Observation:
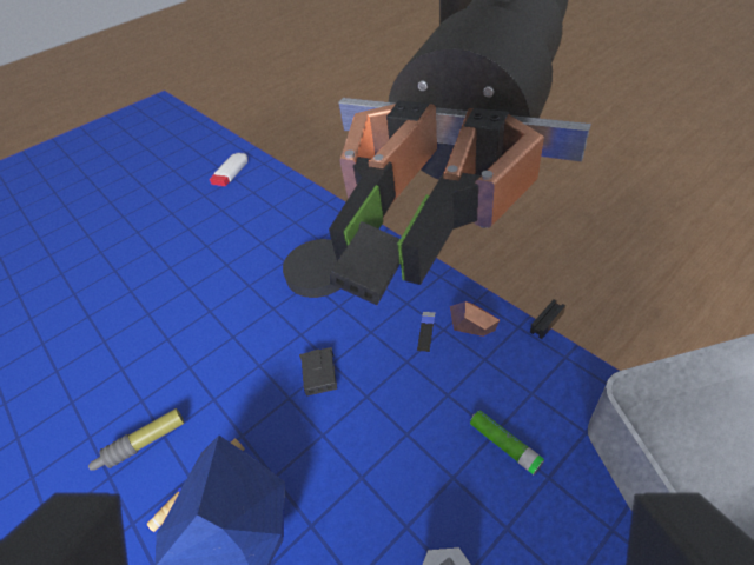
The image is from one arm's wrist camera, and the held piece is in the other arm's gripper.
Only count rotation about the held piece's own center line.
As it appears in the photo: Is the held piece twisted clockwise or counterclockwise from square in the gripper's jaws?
Clockwise
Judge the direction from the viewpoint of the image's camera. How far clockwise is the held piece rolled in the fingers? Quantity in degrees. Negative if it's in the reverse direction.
17
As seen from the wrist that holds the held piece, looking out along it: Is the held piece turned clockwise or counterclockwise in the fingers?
Counterclockwise
